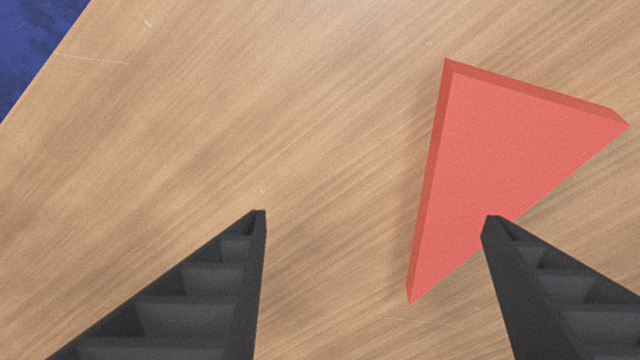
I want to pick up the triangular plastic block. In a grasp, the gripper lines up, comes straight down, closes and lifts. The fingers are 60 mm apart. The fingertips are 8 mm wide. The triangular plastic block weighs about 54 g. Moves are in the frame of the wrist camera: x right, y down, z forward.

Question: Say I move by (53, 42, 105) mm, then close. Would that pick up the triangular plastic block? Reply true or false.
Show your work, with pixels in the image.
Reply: Open fingertips: (395, 285) and (513, 287)
Their height above the table: 8 mm
Way in: clear.
The fingers overlap it by 5 mm from their tips.
Width at the pads: 8 mm
Once gripped, the pads press on it about 15° from head-on.
Weight: about 54 g
Center of mass: (483, 176), 71 mm horizontally from the middle of where it's gripped
The pads can hold that.
Answer: true

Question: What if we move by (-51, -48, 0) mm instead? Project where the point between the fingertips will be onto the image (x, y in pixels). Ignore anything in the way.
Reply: (192, 51)

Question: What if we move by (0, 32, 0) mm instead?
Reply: (375, 339)

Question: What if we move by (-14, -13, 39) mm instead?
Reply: (323, 176)

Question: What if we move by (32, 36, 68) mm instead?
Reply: (430, 291)

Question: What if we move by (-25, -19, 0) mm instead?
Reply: (285, 155)
